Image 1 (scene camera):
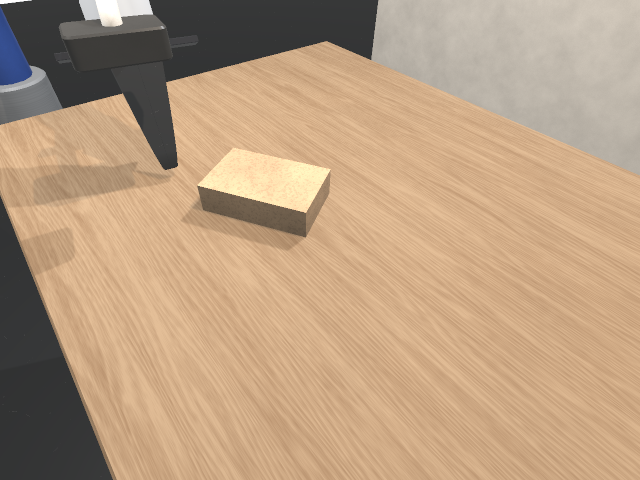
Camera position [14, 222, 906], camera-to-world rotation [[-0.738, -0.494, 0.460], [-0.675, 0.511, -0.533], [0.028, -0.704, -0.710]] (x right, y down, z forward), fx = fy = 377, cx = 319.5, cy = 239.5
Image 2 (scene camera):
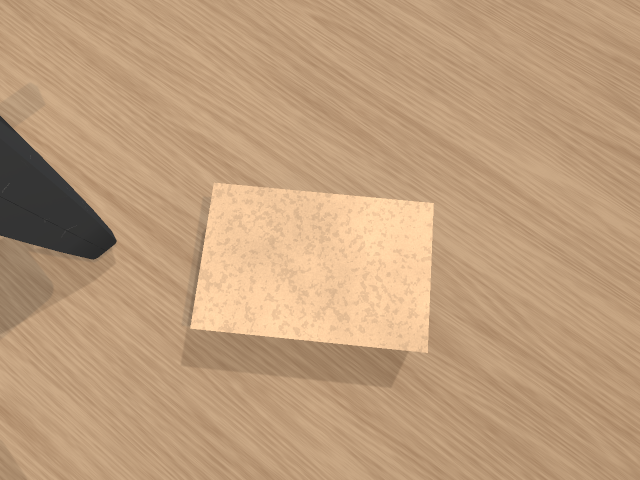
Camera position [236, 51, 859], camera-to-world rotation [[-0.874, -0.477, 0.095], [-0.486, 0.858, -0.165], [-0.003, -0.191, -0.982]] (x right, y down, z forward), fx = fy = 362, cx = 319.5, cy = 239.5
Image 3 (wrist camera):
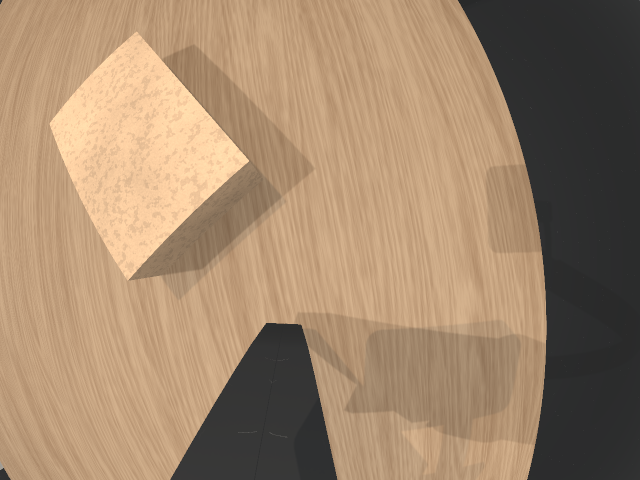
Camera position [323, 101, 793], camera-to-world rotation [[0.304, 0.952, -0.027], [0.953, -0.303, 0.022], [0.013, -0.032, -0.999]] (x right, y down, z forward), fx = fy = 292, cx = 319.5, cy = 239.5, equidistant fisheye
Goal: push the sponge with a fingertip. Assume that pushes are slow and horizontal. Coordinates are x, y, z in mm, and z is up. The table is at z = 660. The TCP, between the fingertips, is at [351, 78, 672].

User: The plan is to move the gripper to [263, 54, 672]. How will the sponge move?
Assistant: It slides, and turns counterclockwise by about 10° (seen from above).

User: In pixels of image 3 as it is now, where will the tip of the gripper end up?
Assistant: [182, 156]

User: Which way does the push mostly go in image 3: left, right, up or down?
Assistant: up

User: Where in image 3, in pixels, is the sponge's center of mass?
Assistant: [138, 144]

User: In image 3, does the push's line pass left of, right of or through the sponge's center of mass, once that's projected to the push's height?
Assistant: Right of it

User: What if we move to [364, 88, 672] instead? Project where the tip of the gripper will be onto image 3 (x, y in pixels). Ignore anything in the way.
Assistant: [316, 348]

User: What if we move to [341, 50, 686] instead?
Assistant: [206, 332]
